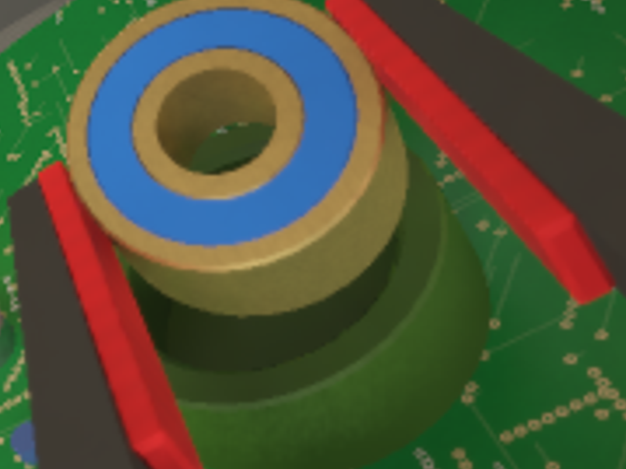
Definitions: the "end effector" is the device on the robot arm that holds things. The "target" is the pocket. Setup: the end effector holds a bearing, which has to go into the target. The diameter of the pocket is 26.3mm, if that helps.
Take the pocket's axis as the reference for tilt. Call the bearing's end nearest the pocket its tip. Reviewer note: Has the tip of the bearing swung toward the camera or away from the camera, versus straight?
The tip has swung 20° away from the camera.

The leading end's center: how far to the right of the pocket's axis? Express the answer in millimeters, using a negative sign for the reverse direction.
+3

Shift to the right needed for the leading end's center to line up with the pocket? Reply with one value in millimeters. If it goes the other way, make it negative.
-3

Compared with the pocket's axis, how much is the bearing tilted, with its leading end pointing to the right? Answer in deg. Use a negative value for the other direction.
0

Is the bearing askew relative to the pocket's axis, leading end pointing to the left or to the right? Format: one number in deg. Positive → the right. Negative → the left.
0

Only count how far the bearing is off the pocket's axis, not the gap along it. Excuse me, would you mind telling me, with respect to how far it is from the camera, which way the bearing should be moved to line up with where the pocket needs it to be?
Farther from the camera

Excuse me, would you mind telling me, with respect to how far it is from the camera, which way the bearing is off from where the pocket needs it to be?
Too near the camera

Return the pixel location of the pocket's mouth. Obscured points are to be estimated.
(250, 247)

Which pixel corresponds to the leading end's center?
(245, 172)

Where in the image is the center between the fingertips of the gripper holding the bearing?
(205, 108)

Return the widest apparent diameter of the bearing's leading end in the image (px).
306 px

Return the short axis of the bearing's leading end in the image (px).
269 px

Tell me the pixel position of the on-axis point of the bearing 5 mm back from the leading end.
(230, 146)

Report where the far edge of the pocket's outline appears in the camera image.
(201, 168)

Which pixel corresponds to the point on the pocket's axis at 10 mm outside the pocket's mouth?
(204, 176)

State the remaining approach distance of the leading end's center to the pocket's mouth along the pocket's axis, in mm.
12 mm

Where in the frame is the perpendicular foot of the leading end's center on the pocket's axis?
(195, 163)

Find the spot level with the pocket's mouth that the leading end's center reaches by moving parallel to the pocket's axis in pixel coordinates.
(300, 259)
